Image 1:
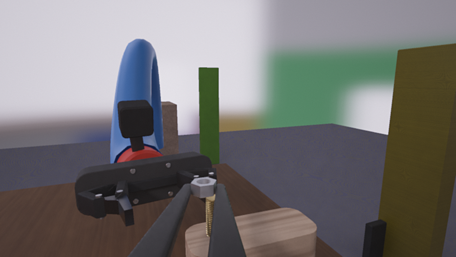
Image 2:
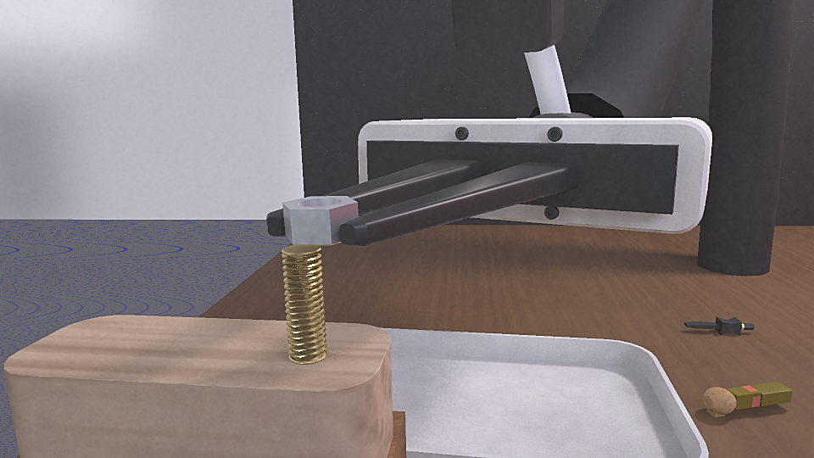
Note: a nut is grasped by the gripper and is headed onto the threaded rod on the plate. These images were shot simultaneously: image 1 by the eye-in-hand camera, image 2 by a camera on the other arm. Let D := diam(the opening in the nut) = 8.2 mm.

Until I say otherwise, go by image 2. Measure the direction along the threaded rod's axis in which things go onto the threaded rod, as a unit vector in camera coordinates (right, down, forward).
[0.02, 0.98, 0.22]
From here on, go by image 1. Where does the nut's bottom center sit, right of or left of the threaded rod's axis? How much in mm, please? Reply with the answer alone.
4.9 mm left
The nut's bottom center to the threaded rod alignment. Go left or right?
right
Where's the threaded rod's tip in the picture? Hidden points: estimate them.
[212, 197]
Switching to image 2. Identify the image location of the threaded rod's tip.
[301, 248]
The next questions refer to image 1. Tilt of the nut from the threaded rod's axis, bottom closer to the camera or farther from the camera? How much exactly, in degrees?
1.6 degrees closer
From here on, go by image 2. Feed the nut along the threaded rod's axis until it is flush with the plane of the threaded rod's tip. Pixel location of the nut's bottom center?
[322, 250]
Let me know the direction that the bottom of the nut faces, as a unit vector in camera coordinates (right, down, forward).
[0.04, 0.97, 0.24]
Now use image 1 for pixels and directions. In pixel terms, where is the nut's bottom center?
[203, 192]
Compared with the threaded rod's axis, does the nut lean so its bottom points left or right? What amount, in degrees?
0.3 degrees left
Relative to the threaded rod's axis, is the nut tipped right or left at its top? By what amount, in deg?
0.3 degrees right
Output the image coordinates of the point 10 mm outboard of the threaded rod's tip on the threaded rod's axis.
[212, 180]
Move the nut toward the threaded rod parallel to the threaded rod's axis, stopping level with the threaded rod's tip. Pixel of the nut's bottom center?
[204, 197]
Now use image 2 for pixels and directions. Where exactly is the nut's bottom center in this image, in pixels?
[322, 236]
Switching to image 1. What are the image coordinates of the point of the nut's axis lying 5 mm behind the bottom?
[203, 184]
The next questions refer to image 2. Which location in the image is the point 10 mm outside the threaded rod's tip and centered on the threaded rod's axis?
[298, 198]
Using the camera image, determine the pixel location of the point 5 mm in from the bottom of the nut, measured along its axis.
[320, 211]
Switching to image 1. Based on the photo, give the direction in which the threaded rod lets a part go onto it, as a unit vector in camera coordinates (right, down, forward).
[0.00, 0.98, 0.18]
